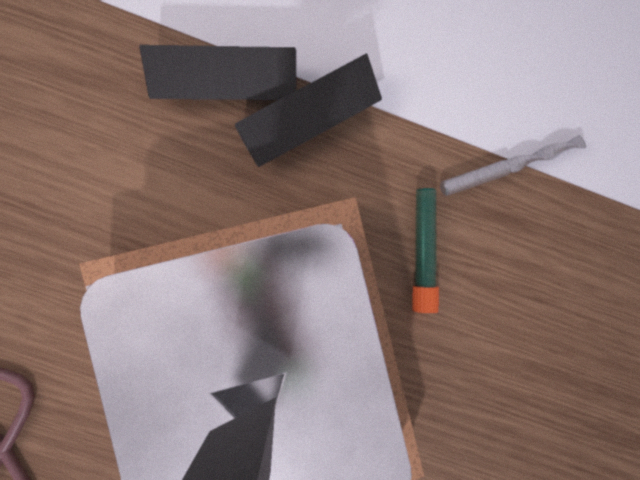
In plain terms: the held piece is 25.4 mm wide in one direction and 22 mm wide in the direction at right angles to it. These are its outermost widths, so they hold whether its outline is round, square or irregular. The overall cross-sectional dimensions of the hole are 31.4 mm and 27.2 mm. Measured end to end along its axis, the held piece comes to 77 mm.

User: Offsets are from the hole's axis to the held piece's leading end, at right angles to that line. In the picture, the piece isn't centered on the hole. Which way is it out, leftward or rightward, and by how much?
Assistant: Rightward, 2.2 mm
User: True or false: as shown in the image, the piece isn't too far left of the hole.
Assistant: True
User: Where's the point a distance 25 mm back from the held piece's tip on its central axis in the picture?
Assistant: (240, 470)
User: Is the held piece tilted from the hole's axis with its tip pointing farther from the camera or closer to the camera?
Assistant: Farther
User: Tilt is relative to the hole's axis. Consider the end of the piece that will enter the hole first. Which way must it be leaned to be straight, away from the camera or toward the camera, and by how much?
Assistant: Toward the camera, 1.9°
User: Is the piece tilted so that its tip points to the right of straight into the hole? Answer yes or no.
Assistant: yes
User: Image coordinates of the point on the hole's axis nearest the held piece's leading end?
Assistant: (245, 434)
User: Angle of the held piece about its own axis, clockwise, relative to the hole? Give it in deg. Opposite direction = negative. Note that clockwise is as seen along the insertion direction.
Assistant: -12.2
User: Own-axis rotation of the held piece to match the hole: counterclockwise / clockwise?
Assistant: Clockwise
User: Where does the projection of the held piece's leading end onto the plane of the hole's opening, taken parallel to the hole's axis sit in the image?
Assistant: (259, 403)
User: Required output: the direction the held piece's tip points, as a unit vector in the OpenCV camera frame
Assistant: [-0.03, 0.05, 1.00]
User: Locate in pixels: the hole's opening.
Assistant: (252, 405)
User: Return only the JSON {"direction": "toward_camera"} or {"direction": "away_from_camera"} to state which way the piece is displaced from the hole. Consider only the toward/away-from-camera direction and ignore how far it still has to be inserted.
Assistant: {"direction": "toward_camera"}
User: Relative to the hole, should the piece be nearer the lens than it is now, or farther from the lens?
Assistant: Farther
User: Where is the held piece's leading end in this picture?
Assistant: (252, 432)
